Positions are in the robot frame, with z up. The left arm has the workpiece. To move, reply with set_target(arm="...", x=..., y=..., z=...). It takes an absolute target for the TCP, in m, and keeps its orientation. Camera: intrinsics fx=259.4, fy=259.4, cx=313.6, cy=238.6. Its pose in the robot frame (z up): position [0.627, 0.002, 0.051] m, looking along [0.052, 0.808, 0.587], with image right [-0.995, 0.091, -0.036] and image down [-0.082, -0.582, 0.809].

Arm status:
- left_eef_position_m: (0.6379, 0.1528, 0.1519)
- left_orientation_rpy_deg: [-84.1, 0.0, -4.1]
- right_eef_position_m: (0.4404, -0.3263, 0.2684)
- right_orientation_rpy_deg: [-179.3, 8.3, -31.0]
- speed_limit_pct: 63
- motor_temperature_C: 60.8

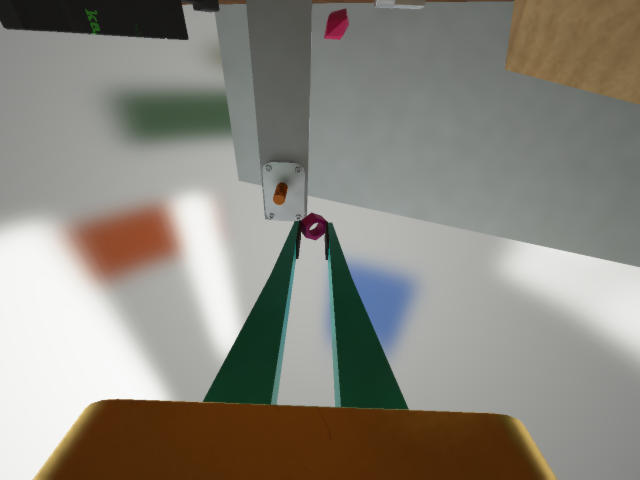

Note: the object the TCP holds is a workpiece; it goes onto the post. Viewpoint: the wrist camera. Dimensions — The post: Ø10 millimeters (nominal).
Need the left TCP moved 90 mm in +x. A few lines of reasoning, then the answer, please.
Now at (0.6379, 0.1528, 0.1519)
Move by (0.0900, 0.0000, 0.0000)
x: 0.6379 + 0.0900 = 0.7279
y: 0.1528 + 0.0000 = 0.1528
z: 0.1519 + 0.0000 = 0.1519
=> set_target(arm="left", x=0.7279, y=0.1528, z=0.1519)

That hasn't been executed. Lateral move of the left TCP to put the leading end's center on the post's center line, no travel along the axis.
set_target(arm="left", x=0.6648, y=0.1509, z=0.1508)
